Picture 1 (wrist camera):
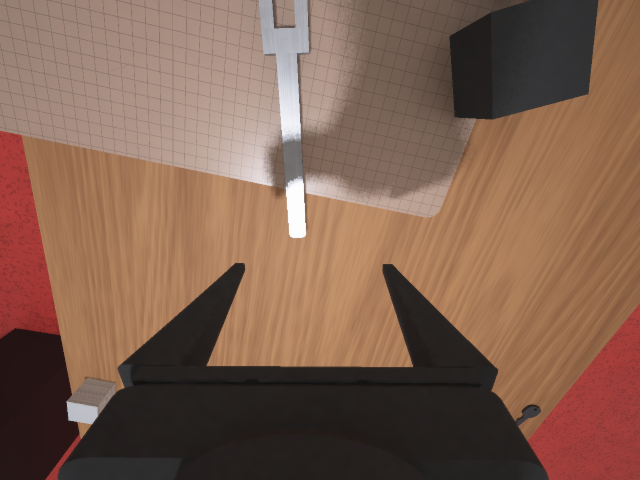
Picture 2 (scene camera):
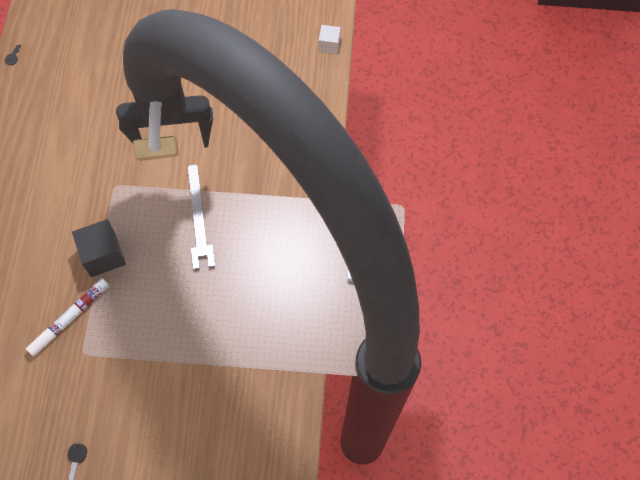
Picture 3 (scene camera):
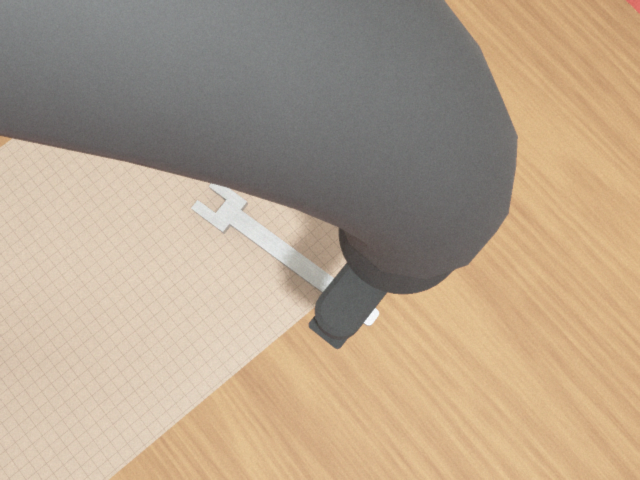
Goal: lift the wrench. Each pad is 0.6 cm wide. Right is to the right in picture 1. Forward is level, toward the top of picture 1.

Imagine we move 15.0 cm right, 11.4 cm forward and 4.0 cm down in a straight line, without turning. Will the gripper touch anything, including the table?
Yes
